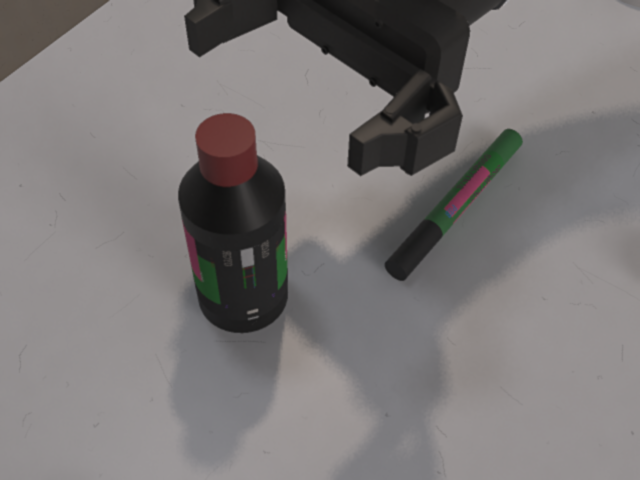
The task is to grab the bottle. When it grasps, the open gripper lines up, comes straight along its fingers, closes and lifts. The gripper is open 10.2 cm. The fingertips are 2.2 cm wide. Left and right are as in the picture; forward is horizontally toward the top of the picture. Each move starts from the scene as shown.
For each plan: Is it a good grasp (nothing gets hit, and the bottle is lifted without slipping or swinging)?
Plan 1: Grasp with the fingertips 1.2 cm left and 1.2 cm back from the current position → No.
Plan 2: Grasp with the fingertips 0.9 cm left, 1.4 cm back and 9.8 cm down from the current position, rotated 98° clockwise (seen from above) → Yes.
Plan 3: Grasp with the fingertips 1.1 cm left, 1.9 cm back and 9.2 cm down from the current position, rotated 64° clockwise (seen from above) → Yes.
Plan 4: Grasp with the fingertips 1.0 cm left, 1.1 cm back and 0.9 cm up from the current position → No.
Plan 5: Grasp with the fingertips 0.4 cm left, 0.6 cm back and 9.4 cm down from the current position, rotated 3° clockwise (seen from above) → No.
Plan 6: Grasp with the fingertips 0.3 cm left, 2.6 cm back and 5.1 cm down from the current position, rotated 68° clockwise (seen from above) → No.
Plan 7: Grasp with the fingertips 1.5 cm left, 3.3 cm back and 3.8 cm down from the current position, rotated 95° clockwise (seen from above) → No.
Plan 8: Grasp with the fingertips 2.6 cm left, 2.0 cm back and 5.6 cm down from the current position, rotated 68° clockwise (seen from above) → Yes.
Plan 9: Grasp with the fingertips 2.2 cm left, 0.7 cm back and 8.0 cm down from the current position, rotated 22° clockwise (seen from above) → Yes.
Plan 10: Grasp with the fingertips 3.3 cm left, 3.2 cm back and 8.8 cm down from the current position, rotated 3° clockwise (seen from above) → Yes.
